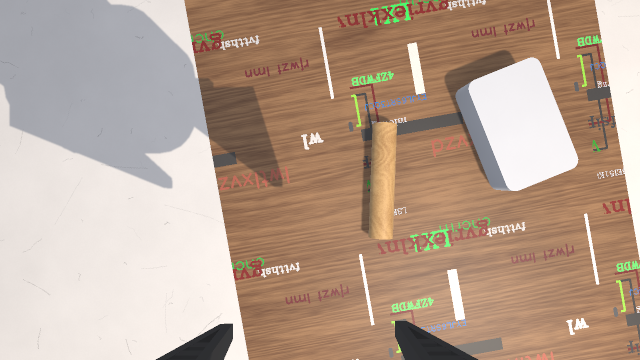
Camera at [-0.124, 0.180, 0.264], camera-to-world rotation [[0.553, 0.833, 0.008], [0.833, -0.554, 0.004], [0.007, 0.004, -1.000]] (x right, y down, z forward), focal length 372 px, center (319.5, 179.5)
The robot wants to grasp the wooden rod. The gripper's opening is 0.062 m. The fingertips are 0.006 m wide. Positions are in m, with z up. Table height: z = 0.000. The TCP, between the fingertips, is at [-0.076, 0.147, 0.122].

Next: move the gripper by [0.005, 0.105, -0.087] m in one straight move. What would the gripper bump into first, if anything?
Nothing

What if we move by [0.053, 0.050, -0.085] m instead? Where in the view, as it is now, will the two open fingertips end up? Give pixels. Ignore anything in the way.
[380, 301] and [481, 300]

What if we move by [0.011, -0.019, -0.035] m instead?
[228, 342] and [358, 340]

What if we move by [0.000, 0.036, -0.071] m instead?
[313, 245] and [421, 244]

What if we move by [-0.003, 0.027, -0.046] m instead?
[294, 260] and [417, 258]

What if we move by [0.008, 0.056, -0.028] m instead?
[359, 253] and [494, 251]

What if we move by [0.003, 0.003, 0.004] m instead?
[241, 338] and [408, 336]
